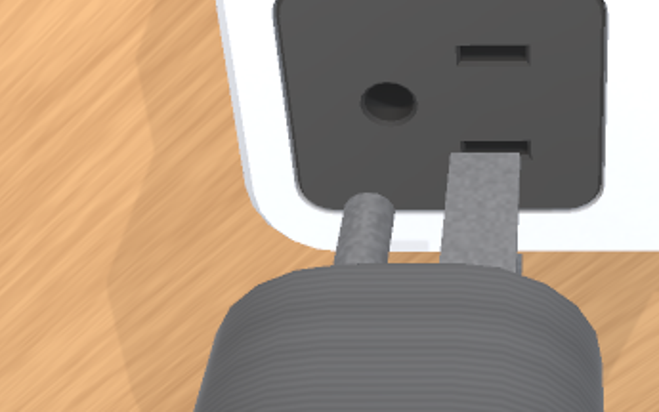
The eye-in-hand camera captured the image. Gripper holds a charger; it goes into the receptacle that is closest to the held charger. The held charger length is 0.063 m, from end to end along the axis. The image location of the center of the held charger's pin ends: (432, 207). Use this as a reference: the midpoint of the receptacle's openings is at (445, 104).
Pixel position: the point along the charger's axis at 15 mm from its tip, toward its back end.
(417, 339)
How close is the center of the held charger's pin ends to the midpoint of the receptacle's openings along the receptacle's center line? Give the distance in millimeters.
15 mm
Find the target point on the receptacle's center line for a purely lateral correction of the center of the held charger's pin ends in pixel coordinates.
(433, 208)
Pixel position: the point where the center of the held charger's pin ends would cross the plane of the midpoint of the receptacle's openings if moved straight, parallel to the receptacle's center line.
(444, 103)
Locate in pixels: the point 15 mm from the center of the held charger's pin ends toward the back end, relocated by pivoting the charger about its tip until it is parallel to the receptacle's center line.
(417, 340)
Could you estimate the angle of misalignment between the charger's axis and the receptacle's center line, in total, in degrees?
0
